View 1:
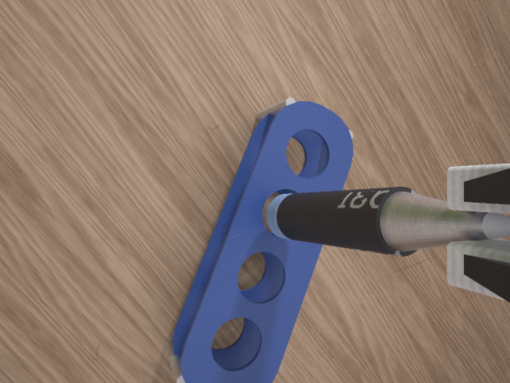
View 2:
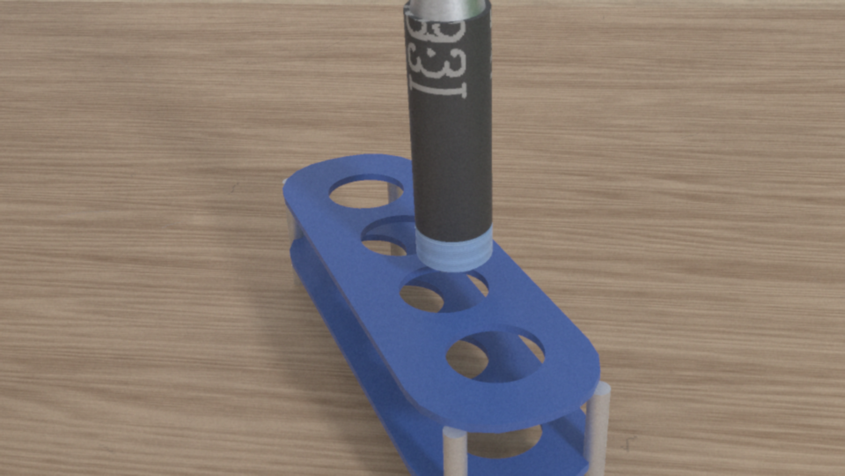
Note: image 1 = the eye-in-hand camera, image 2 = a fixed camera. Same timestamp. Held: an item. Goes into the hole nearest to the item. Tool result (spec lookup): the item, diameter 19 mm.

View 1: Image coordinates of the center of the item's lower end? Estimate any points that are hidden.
[285, 216]
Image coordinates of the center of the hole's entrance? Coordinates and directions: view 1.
[285, 214]
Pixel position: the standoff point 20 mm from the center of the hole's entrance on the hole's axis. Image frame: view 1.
[307, 217]
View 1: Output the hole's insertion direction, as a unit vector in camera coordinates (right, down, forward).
[-0.36, 0.00, 0.93]
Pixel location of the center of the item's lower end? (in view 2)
[454, 252]
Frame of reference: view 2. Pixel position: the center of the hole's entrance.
[443, 287]
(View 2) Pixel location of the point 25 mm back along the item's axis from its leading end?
[452, 165]
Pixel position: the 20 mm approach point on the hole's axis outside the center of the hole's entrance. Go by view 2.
[441, 217]
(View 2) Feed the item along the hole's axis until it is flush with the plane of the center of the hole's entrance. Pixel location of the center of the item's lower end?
[455, 281]
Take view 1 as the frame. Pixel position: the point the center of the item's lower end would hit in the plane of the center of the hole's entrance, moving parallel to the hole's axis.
[277, 214]
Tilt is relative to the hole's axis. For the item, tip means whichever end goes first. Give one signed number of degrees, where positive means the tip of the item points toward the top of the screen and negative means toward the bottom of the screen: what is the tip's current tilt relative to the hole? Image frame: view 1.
-3
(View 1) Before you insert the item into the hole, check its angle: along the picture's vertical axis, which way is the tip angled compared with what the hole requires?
Down
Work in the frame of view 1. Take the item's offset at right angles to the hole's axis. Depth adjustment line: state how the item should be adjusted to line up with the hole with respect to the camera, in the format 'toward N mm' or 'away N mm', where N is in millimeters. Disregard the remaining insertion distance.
away 4.2 mm
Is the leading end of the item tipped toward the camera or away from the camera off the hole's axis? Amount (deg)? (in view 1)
Toward, 3°
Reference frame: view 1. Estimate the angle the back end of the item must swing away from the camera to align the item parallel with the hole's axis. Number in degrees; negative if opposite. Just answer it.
-3
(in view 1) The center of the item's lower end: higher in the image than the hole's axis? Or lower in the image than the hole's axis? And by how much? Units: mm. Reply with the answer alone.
Lower, 0.8 mm
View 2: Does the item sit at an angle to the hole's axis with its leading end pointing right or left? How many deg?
Right, 1°
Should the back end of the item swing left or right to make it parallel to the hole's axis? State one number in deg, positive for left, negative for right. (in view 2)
-1
